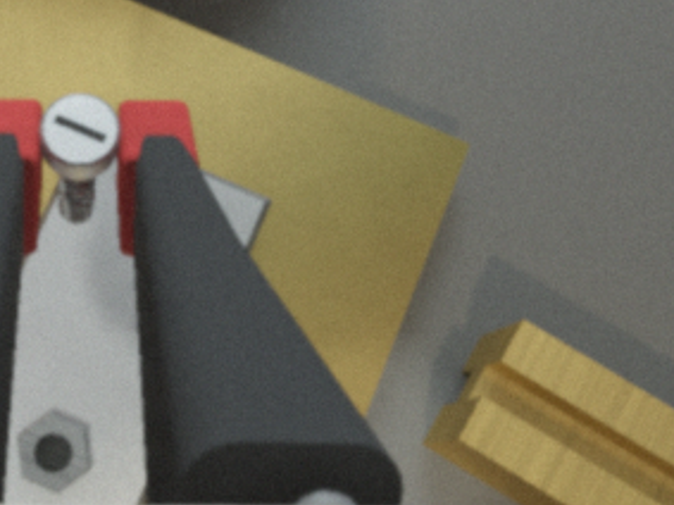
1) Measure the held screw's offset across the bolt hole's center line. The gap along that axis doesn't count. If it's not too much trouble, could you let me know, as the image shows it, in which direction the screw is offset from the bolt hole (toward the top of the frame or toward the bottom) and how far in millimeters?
Toward the top of the frame, 38.6 mm

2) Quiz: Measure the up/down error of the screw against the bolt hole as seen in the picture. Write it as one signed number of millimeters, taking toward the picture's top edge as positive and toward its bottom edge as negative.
+38.6 mm

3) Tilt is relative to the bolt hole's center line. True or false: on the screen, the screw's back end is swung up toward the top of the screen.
True

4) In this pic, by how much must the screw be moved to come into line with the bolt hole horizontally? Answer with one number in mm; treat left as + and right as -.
+4.1 mm

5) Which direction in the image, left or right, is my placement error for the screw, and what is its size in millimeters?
Right, 4.1 mm

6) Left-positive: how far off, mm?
-4.1 mm
